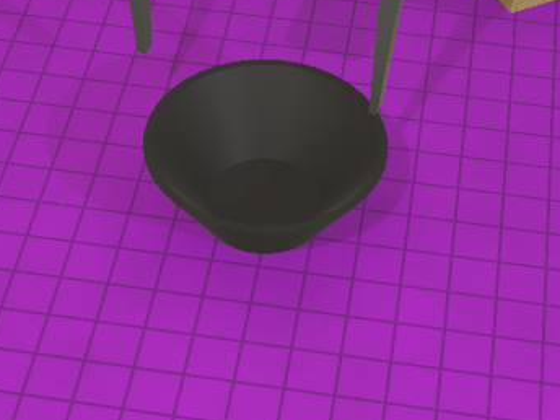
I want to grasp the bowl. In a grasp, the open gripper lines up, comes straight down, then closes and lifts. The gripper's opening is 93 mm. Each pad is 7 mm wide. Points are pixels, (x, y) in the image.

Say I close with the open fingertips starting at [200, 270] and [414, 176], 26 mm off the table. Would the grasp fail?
Yes.
